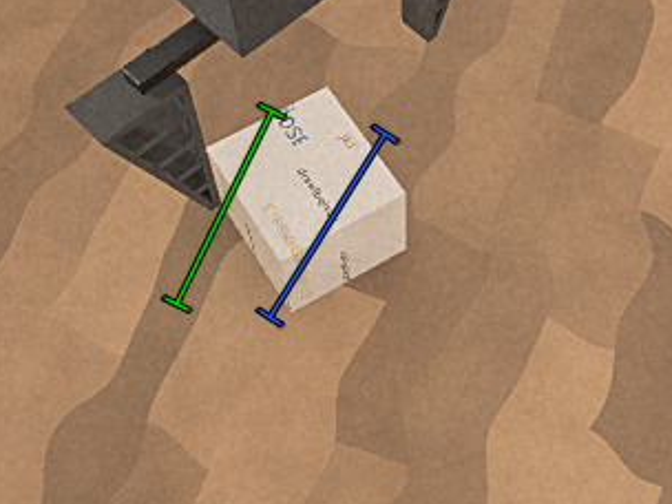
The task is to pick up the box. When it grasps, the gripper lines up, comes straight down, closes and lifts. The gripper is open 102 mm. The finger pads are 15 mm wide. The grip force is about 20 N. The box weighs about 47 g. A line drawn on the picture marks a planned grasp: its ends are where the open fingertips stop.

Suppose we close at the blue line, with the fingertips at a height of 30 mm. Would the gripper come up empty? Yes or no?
No
